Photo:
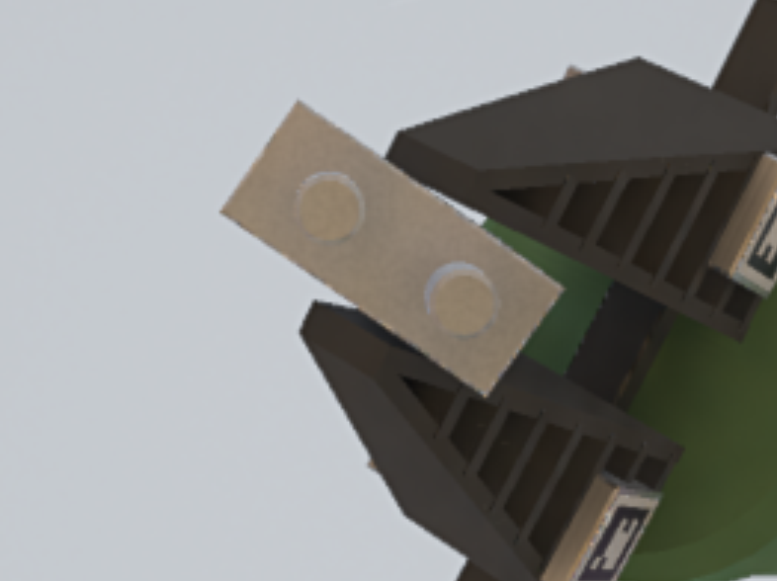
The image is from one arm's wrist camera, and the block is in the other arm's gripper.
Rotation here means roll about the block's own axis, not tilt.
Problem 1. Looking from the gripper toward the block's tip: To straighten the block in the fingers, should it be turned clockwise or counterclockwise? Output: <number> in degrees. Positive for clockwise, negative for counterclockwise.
8.9

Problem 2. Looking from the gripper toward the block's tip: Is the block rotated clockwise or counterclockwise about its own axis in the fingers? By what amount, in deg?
Counterclockwise, 8.9°

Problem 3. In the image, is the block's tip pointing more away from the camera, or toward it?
Toward
